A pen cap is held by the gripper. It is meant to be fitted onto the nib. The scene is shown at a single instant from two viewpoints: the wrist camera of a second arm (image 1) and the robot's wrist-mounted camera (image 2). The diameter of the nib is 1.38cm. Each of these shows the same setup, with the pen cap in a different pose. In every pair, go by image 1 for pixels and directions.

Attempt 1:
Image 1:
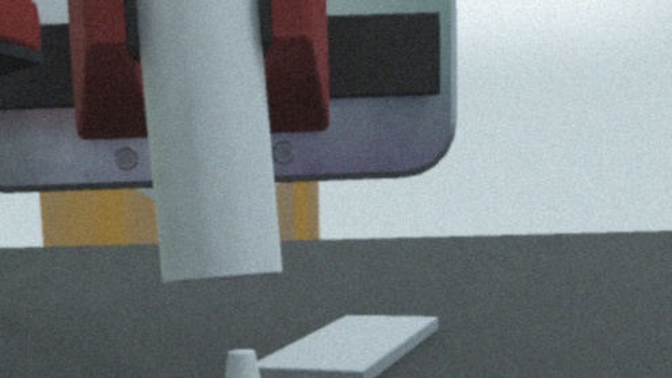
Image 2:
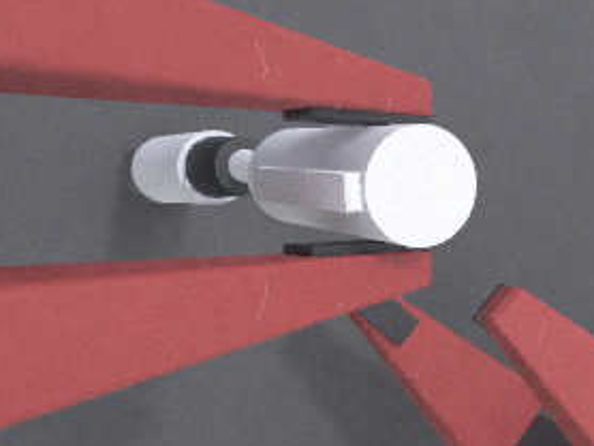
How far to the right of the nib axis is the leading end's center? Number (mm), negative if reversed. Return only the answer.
-2
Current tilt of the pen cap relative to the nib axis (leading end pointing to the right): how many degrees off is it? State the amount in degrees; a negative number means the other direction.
3
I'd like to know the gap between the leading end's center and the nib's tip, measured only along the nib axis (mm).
11 mm

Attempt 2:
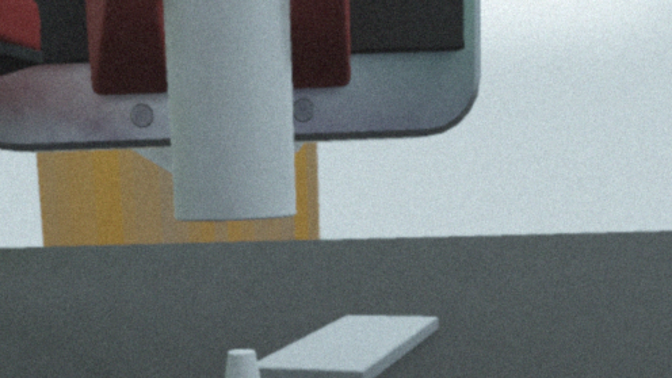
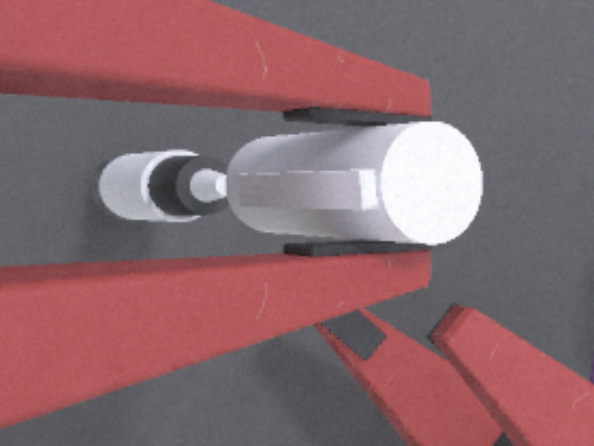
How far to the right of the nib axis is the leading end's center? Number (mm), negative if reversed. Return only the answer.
0
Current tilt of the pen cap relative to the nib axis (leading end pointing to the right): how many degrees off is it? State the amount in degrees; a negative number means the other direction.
0
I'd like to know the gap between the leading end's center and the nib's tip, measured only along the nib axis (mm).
20 mm

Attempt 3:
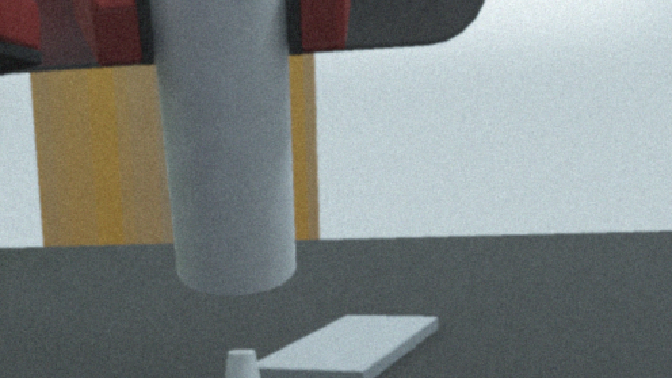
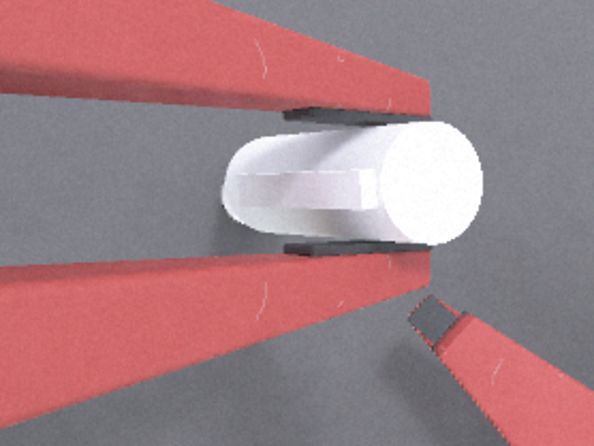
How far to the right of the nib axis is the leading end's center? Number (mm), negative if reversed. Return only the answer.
0
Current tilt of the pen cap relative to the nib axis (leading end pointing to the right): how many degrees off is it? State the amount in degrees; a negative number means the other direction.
1
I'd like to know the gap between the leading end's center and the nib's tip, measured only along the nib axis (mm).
12 mm

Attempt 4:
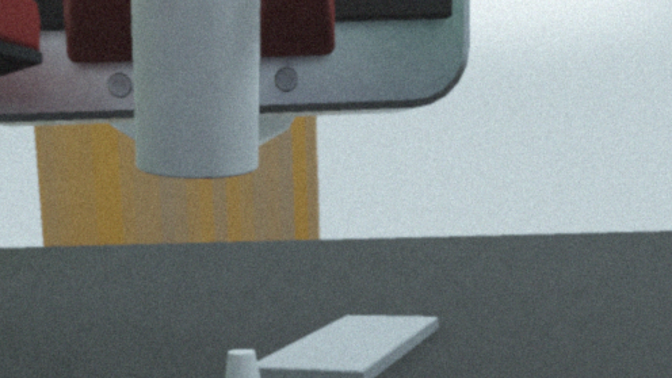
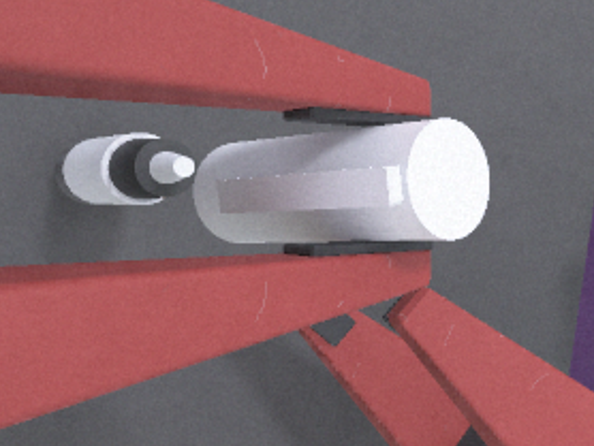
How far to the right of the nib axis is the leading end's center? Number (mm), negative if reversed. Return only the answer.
-5
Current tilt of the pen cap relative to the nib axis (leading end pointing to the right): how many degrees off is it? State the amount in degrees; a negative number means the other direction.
-3
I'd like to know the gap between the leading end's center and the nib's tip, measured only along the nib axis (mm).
28 mm
